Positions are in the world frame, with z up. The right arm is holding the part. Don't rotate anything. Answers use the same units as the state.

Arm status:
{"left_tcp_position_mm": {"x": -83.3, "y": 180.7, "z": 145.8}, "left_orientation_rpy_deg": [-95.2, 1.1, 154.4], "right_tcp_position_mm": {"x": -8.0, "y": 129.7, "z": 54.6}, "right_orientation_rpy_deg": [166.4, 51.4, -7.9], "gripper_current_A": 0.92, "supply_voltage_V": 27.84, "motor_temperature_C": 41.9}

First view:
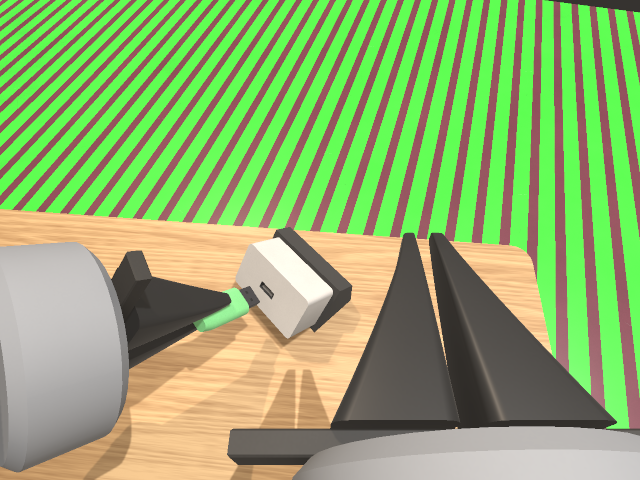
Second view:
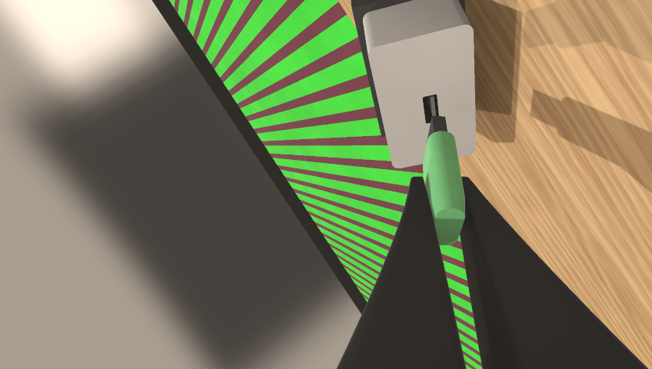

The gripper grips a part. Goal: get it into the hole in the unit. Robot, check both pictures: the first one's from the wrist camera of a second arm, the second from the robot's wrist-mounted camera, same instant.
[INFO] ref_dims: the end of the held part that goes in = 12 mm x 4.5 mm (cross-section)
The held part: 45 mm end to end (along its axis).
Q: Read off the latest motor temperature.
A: 41.9 C
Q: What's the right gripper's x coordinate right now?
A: -8.0 mm
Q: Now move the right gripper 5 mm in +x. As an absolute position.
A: {"x": -3.0, "y": 129.7, "z": 54.6}
